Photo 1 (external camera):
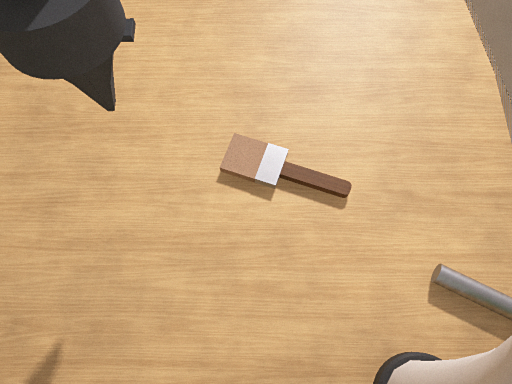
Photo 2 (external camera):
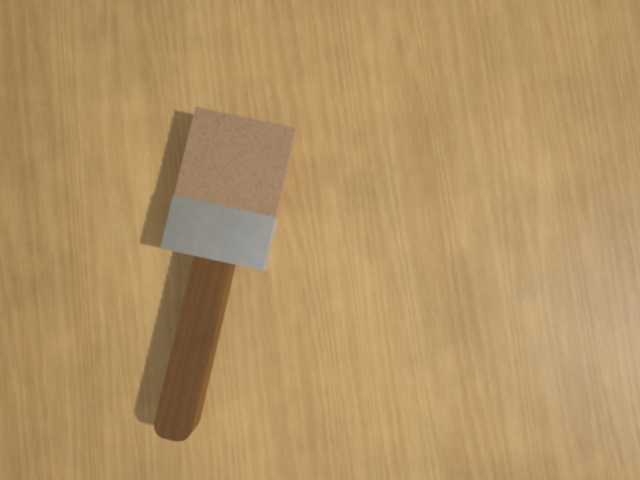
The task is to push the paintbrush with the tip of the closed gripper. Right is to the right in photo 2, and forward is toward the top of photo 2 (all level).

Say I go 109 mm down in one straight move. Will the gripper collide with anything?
No
